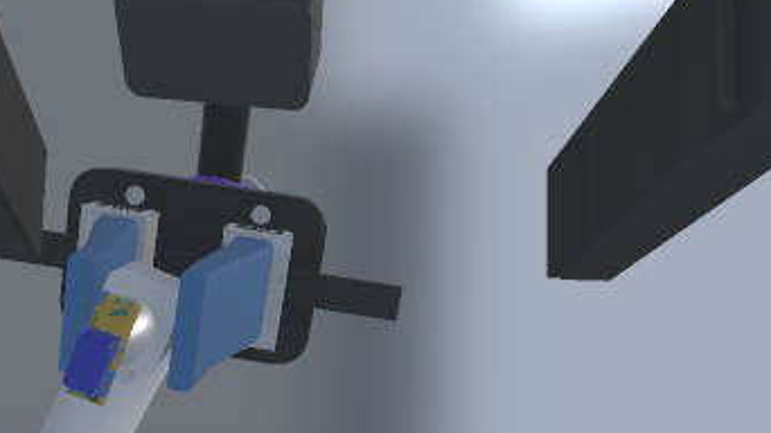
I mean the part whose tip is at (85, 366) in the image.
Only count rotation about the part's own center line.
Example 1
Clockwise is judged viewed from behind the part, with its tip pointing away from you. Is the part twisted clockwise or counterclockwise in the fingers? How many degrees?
Counterclockwise, 13.9 deg
